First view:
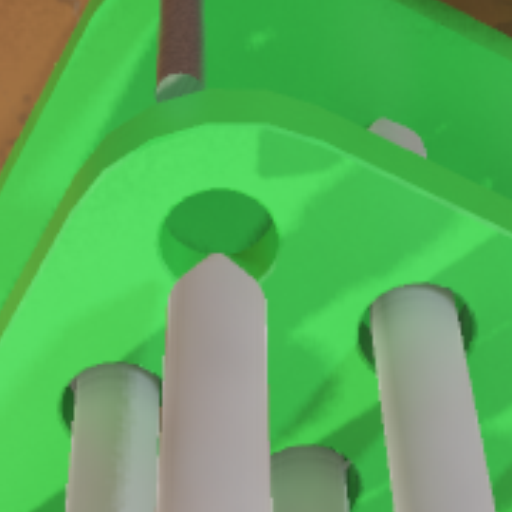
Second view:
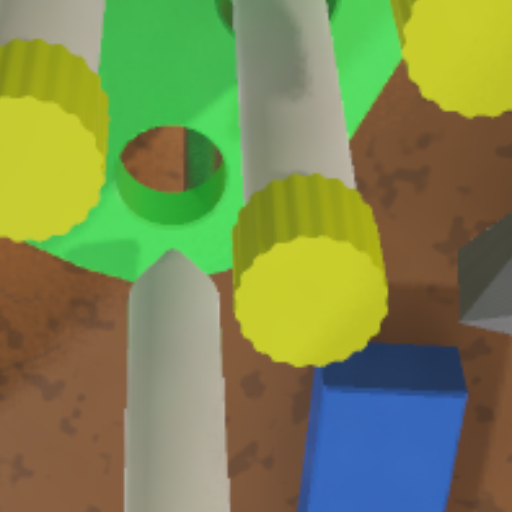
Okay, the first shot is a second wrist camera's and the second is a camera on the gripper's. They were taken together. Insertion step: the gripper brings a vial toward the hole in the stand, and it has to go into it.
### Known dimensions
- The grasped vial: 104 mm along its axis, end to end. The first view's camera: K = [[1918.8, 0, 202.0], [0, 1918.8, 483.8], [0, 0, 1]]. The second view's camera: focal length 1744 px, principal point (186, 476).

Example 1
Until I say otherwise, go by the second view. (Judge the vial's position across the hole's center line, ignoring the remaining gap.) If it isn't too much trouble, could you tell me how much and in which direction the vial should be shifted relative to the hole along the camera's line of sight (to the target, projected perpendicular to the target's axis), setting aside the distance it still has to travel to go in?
3.9 mm toward the camera

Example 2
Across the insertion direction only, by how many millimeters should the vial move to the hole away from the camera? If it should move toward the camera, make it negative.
-3.9 mm
